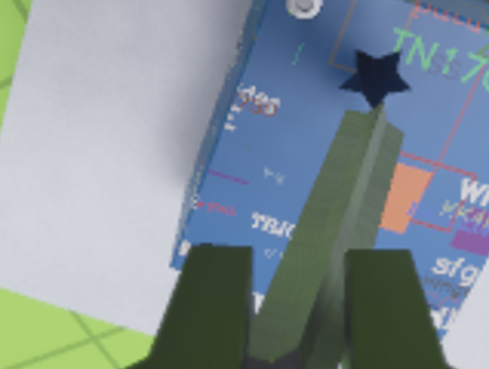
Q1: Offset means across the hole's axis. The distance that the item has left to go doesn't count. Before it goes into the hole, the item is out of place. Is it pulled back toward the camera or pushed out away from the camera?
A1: Pushed out

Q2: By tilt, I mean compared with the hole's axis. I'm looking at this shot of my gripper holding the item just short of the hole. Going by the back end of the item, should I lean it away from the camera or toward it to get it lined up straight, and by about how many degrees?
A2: Away from the camera, 6°

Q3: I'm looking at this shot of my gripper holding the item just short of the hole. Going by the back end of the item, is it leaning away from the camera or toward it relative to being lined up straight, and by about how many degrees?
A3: Toward the camera, 6°

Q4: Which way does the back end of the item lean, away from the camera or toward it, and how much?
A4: Toward the camera, 6 degrees.

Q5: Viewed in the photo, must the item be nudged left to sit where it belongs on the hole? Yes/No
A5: No

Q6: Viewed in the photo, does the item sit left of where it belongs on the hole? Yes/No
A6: Yes

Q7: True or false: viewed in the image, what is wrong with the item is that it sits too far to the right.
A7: False

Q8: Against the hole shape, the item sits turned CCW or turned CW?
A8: CCW

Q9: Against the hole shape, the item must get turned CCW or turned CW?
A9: CW

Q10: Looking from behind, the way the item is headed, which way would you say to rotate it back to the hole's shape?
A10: Clockwise.

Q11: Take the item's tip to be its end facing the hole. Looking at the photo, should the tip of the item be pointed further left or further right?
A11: It should be pointed further left.

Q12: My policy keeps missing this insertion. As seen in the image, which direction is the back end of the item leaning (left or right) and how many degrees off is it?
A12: Left, 11 degrees

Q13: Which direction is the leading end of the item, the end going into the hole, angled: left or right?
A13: right
